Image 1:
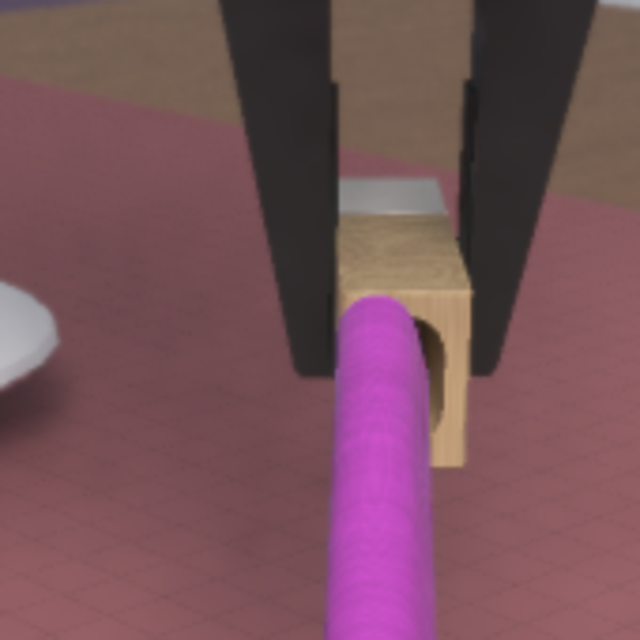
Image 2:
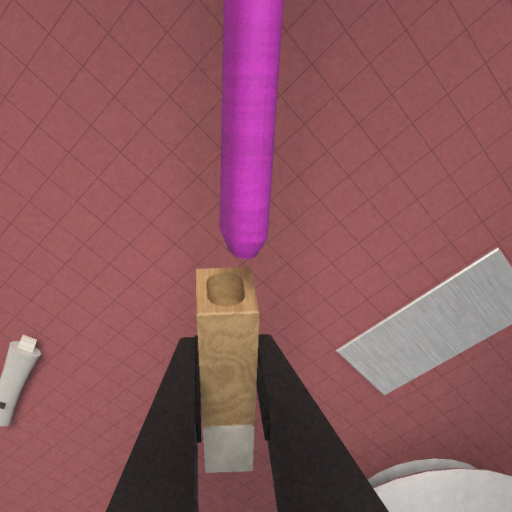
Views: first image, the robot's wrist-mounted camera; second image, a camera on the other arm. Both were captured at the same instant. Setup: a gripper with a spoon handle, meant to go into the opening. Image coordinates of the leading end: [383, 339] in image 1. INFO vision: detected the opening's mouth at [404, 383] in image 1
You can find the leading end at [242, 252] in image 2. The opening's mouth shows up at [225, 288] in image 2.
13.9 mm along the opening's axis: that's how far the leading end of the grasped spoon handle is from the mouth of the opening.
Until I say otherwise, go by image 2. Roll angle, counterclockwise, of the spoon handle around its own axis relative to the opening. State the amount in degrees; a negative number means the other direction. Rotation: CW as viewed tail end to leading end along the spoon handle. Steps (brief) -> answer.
Across its leading end, its midline runs from [231, 253] to [252, 250]
Matched to the opening, that would run from [231, 252] to [253, 252]
So it's rolled about 16° counterclockwise
Answer: 16

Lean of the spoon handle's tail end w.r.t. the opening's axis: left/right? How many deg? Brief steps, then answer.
Leading end at [242, 252]
30 mm back along its center line: [249, 80]
If it were straight, that would be at [244, 84]
The difference has a component of 5.6 px right
At about 6.24 px/mm, that's 5.6 / 6.24 = 0.9 mm
Its tail end leans asin(0.9 / 30) = 2° that way, so its leading end points left
Answer: Right, 2°

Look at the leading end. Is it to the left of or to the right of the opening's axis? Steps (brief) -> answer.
Leading end at [242, 252], opening at [225, 288]
Gap along the axis ≈ 13.9 mm
Pushed straight in, it lands at [241, 309]
Its miss has a component of 16.0 px right
Scale that way ≈ 4.58 px/mm
Offset = 16.0 / 4.58 = 3.5 mm
Answer: Right

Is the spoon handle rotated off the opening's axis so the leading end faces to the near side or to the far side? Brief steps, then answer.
If it were straight, the spoon handle would be seen about 60° from end-on
It's seen about 70° from end-on
Its tail end leans 70 - 60 = 10° to the far side, so its leading end points to the near side
Answer: Near side

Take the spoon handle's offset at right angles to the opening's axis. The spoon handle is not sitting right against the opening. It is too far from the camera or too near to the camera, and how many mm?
Too near to the camera, by 7.9 mm.
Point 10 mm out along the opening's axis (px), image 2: [224, 249]
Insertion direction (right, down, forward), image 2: [0.05, 0.79, 0.61]
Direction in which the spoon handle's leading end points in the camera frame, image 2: [0.01, 0.89, 0.46]
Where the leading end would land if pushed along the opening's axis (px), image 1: [377, 303]

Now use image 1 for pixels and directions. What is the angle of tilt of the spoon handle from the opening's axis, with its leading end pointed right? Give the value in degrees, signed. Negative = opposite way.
4

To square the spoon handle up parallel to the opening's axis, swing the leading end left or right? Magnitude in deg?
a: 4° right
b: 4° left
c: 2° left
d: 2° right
b
